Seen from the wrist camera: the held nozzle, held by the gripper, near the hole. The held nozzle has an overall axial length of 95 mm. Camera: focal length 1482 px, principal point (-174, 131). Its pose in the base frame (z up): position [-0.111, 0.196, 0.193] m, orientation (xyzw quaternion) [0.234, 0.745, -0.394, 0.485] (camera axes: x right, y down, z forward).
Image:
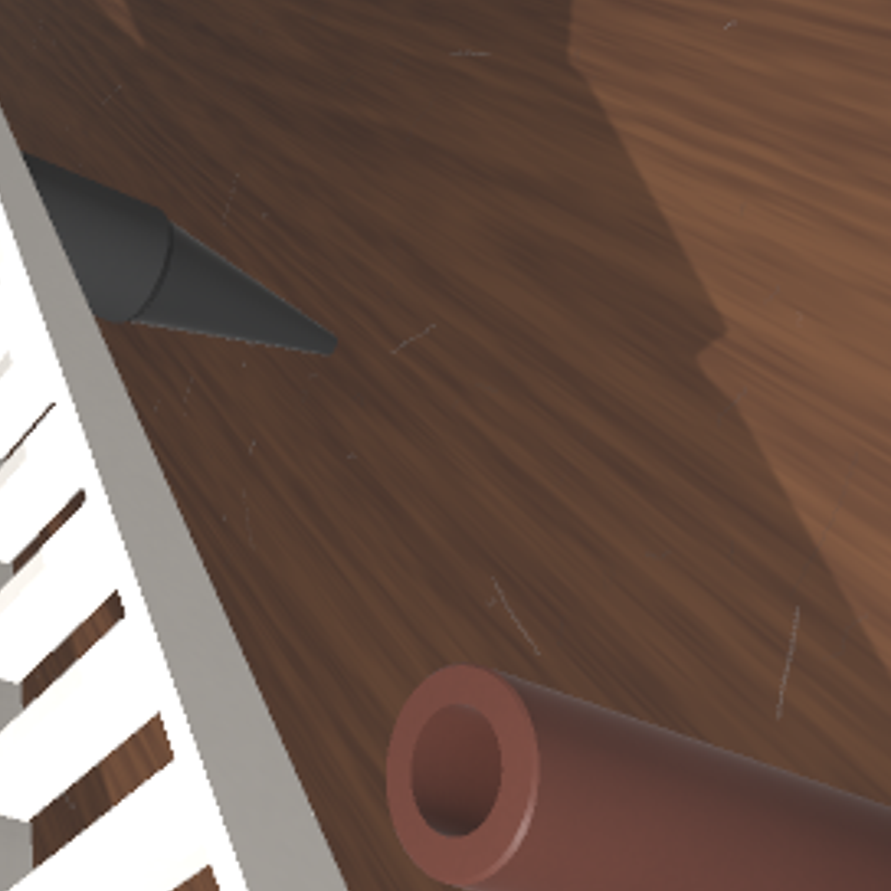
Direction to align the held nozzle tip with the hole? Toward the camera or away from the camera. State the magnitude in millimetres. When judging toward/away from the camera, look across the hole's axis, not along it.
16.2 mm toward
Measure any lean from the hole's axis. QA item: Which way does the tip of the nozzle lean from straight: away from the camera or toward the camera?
The tip leans 1.6° toward the camera.
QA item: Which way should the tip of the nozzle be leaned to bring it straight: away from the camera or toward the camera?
The tip should be leaned 1.6° away from the camera.
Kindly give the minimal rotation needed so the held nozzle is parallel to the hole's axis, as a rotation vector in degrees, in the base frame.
[-2, 0, 0]
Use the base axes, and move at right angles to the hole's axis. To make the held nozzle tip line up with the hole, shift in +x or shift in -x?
+x
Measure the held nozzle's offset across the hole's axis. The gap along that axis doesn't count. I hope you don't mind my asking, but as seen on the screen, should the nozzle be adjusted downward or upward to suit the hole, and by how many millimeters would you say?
Downward, 35.7 mm
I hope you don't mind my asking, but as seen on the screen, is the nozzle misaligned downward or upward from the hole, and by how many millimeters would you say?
Upward, 35.7 mm
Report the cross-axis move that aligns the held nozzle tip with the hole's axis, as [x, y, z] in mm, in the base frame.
[16.2, 35.7, 0.0]
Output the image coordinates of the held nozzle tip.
(330, 345)
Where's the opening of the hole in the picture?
(454, 769)
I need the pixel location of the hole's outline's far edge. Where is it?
(414, 746)
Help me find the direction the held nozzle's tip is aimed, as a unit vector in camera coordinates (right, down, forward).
[0.91, 0.37, 0.19]
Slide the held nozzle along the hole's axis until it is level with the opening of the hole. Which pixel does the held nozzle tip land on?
(449, 392)
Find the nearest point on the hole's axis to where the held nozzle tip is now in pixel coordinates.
(318, 724)
